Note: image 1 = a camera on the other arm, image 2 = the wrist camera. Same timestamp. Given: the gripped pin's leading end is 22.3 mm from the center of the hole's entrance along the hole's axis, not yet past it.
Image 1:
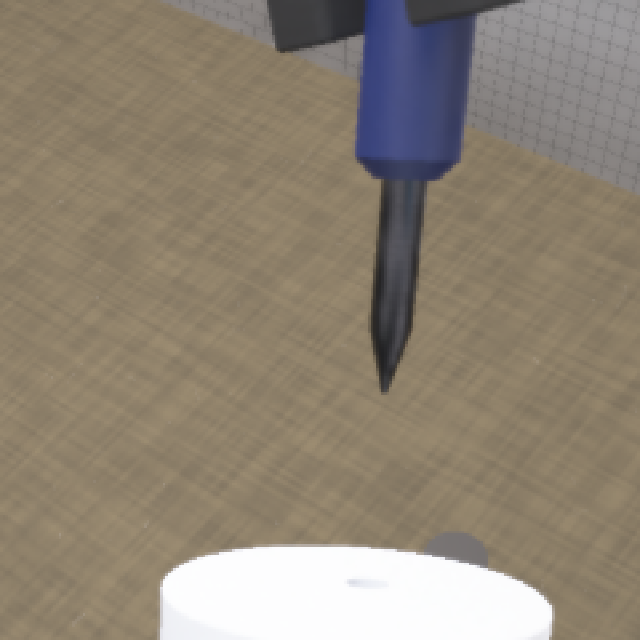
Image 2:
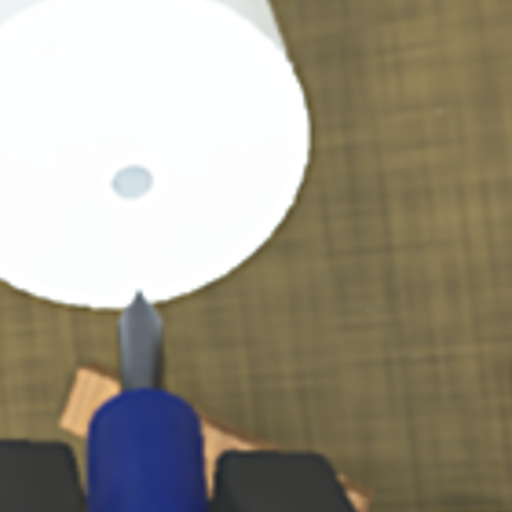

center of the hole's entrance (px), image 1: (366, 583)
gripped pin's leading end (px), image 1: (384, 392)
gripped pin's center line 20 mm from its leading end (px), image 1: (402, 203)
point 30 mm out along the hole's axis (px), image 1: (386, 320)
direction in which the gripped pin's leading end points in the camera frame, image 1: [-0.03, 0.93, 0.36]
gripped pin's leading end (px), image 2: (139, 289)
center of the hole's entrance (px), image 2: (132, 182)
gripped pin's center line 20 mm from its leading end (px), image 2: (143, 405)
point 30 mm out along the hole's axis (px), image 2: (160, 341)
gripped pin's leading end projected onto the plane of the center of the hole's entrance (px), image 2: (119, 176)
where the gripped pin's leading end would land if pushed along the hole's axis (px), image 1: (369, 587)

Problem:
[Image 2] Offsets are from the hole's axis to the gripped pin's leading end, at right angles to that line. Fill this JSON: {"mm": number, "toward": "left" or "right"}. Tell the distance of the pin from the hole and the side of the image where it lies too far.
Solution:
{"mm": 1.3, "toward": "left"}

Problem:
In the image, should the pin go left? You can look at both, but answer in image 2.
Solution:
No

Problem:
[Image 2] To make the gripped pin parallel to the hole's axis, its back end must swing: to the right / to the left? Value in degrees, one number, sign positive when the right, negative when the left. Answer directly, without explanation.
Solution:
4

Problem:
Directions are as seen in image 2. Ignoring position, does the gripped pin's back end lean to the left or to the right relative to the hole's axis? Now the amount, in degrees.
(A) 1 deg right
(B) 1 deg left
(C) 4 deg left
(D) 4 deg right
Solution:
C

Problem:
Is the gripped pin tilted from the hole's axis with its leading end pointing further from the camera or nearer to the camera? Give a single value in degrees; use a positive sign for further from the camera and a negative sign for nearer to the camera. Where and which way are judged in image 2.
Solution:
4

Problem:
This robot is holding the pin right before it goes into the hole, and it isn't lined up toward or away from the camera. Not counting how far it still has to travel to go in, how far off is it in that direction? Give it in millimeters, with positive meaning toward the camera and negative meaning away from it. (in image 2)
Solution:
+1.2 mm

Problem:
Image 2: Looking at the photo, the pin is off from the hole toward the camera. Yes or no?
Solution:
Yes

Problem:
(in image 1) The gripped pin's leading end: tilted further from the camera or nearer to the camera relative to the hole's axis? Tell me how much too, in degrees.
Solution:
5 deg further

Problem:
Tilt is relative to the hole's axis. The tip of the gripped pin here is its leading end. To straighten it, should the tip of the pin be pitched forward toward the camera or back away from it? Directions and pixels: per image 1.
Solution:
The tip should be pitched forward toward the camera.
